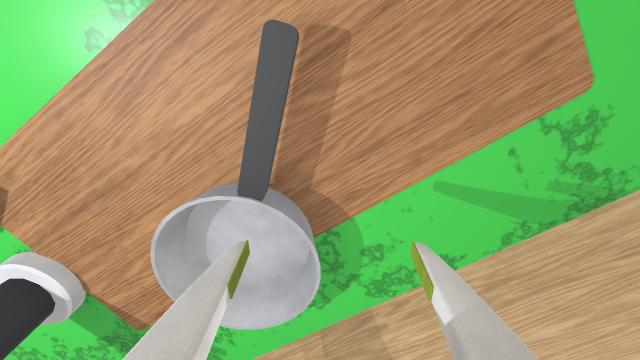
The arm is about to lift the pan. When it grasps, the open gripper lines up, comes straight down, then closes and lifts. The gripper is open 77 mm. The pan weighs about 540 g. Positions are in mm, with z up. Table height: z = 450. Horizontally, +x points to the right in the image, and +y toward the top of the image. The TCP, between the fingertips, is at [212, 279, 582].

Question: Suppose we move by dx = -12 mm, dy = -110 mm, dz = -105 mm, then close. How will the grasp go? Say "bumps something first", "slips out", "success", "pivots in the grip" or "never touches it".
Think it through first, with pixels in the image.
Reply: Open fingertips: [276, 270] and [355, 271]
Their height above the table: 27 mm
Way in: clear.
The fingers overlap it by 18 mm from their tips.
Width at the pads: 9 mm
Once gripped, the pads press on it about 15° from head-on.
Weight: about 540 g
Center of mass: [246, 242], 72 mm horizontally from the middle of where it's gripped
That's more twist than the pads can resist.
Answer: pivots in the grip
